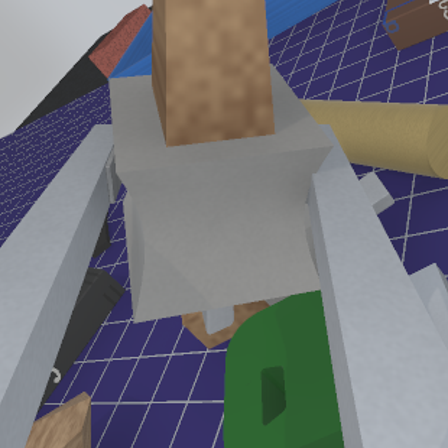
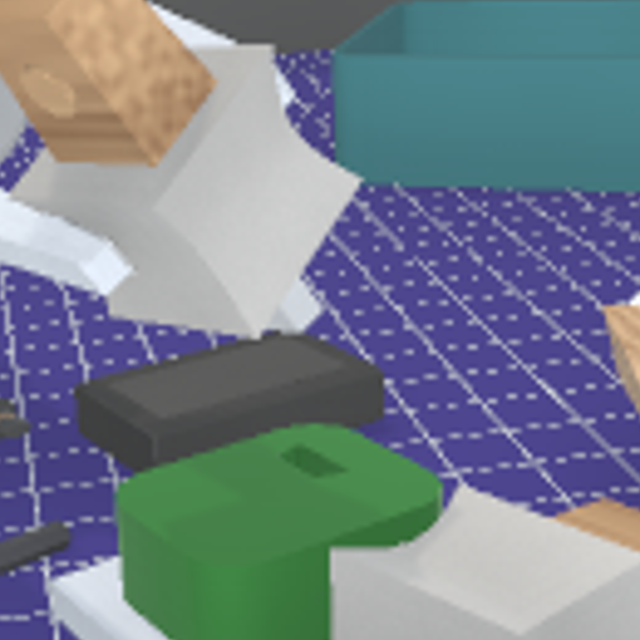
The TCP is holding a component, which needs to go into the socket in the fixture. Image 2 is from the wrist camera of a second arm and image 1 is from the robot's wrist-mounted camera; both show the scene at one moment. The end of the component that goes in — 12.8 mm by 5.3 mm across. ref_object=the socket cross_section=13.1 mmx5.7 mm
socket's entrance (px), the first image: [273, 391]
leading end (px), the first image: [215, 307]
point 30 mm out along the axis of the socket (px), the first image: [183, 304]
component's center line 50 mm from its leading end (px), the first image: [206, 58]
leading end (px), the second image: [286, 317]
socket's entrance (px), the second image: [310, 461]
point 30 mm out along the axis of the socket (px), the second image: [302, 281]
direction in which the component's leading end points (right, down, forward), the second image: [0.52, 0.64, 0.56]
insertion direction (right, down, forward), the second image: [0.06, 0.95, 0.32]
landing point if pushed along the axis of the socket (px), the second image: [293, 470]
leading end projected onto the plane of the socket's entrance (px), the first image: [288, 381]

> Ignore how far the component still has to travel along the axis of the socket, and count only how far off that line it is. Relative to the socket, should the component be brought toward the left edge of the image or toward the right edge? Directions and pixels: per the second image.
It should be brought toward the right edge.

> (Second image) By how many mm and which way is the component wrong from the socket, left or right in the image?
2.7 mm left

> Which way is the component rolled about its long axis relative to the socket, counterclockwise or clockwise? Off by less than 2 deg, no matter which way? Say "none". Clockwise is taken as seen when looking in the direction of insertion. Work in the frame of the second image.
counterclockwise

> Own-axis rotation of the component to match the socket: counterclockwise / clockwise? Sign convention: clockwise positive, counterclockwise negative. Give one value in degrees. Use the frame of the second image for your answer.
13.7

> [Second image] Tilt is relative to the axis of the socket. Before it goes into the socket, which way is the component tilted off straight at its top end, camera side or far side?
Camera side

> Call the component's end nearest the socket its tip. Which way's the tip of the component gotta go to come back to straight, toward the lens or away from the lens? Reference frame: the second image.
Toward

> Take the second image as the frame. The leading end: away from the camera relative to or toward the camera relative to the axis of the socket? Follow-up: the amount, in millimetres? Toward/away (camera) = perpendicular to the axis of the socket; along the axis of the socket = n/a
toward, 2.8 mm

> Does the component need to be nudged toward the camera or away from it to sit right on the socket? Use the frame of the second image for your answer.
Away from it
